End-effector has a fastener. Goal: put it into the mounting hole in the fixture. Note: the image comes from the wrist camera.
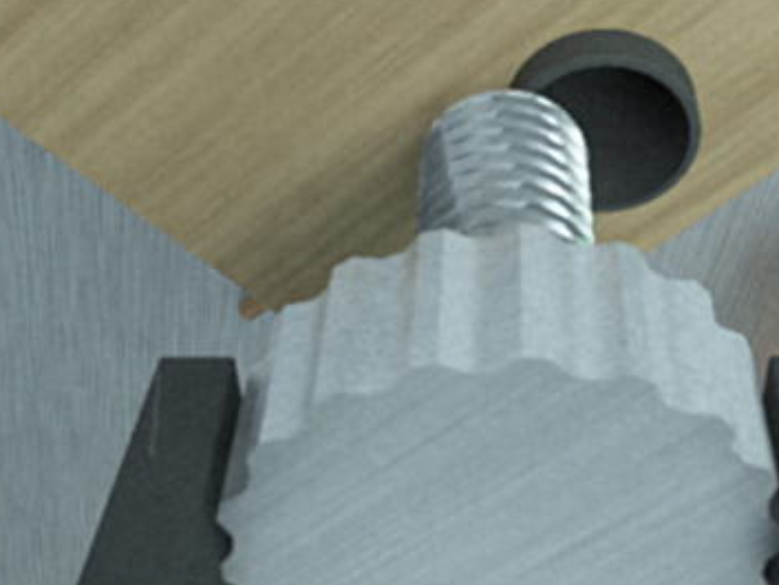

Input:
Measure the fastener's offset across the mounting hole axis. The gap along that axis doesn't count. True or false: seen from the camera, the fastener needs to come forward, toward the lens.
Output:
True
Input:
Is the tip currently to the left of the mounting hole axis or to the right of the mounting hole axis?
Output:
Left
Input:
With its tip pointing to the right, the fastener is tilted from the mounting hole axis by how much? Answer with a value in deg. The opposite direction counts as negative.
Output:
0
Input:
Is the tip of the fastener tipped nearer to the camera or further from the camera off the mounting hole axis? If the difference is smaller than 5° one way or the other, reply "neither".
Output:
neither
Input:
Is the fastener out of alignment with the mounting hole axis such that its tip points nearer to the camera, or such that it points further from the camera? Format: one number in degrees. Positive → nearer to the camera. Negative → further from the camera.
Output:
0
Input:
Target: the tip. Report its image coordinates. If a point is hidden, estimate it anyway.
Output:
(504,153)
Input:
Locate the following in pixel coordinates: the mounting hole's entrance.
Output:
(603,139)
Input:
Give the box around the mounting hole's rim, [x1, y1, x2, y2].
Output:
[515, 65, 691, 207]
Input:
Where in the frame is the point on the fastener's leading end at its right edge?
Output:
(580,150)
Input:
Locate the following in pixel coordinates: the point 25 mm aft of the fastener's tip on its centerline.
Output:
(504,297)
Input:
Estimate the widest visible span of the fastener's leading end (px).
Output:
151 px
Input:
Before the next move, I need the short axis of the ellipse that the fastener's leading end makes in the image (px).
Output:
121 px
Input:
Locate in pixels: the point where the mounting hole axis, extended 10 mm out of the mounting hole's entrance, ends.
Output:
(608,191)
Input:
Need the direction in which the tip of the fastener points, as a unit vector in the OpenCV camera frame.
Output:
[-0.04, -0.62, 0.78]
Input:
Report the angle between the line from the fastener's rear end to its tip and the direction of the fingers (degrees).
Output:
0°
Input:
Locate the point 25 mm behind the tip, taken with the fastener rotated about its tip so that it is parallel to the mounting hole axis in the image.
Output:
(504,297)
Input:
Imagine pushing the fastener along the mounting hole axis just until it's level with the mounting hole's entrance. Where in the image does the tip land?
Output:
(504,148)
